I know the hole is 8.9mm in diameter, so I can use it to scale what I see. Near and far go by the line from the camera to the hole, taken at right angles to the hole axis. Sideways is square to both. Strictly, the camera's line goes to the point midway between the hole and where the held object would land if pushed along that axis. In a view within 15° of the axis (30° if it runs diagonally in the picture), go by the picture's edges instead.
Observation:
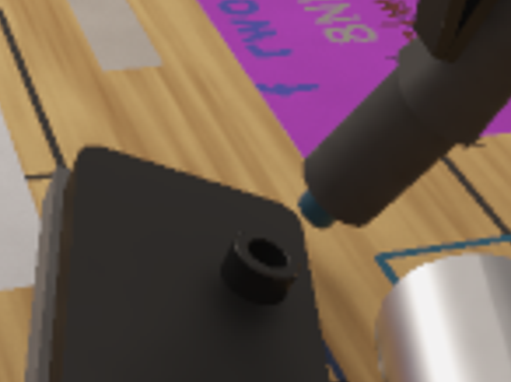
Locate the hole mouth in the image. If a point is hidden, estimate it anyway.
(268, 253)

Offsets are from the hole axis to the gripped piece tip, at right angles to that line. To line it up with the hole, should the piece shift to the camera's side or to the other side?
the camera's side

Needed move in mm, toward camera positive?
2.8 mm

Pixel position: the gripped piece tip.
(314, 212)

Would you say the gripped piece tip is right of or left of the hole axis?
right

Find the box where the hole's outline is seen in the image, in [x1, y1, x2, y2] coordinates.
[248, 238, 288, 267]

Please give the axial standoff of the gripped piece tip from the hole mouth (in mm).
11.6 mm

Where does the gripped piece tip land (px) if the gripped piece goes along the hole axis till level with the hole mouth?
(289, 256)

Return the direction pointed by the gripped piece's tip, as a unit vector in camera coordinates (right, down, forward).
[-0.53, 0.50, 0.68]

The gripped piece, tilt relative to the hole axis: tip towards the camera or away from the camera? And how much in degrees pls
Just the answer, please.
away, 5 degrees

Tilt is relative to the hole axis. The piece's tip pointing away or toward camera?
away

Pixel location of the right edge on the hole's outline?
(287, 263)
